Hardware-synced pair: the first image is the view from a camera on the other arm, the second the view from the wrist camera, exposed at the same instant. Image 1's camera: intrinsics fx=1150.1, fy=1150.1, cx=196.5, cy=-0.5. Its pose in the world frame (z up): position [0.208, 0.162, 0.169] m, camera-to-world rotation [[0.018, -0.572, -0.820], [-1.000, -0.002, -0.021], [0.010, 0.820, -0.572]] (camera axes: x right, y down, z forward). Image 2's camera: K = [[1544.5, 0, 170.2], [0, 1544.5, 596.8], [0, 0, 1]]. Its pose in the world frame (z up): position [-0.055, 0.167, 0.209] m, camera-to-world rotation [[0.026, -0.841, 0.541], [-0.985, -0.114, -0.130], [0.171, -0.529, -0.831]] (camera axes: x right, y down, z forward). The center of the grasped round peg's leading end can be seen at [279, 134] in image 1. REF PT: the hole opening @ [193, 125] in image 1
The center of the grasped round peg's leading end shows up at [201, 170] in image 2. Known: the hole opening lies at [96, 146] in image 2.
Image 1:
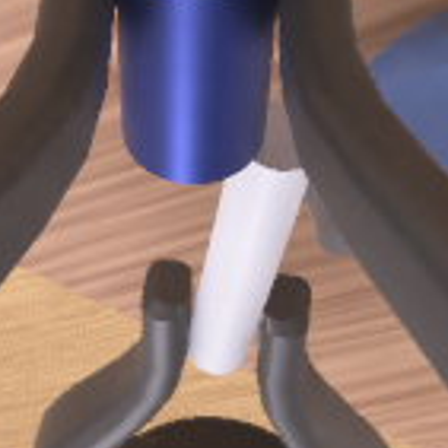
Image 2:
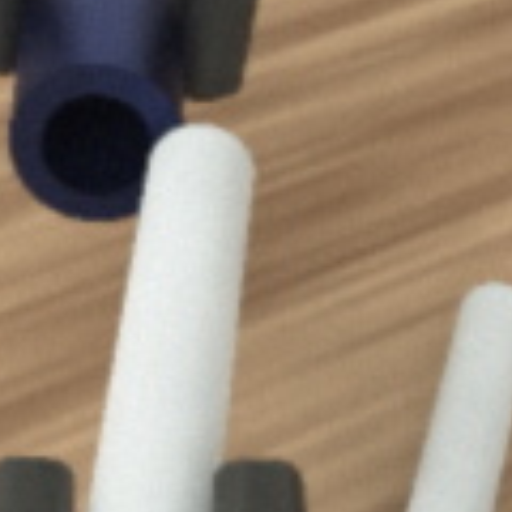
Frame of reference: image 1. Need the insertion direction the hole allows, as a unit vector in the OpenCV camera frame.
[0.02, -0.72, -0.70]

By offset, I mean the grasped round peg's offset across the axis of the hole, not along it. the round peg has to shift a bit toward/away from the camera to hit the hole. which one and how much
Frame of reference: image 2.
toward, 1.7 mm

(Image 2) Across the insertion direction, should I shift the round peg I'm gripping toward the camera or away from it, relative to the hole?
I should shift it toward the camera.

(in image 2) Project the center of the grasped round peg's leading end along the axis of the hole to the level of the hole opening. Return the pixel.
[201, 161]

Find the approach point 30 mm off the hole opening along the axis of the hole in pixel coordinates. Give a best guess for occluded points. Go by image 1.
[190, 254]

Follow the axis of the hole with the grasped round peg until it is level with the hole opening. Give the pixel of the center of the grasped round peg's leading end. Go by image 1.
[280, 126]

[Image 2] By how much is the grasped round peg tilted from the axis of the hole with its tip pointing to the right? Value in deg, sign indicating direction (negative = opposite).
6

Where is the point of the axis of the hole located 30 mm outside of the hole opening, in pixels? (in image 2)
[88, 314]

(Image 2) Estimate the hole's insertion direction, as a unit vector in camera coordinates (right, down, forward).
[-0.01, -0.73, 0.69]

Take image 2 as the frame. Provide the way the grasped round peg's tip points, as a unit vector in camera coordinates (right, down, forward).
[0.10, -0.78, 0.62]

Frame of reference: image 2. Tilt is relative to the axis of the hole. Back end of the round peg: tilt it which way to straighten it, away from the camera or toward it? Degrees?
Toward the camera, 5°

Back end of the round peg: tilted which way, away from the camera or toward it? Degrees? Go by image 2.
Away from the camera, 5°

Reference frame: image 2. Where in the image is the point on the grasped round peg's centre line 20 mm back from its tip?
[183, 293]

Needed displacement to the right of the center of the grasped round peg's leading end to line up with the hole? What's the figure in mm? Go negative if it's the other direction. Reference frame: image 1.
-11.3

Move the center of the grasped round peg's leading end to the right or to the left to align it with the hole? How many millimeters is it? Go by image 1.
Left, 11.3 mm
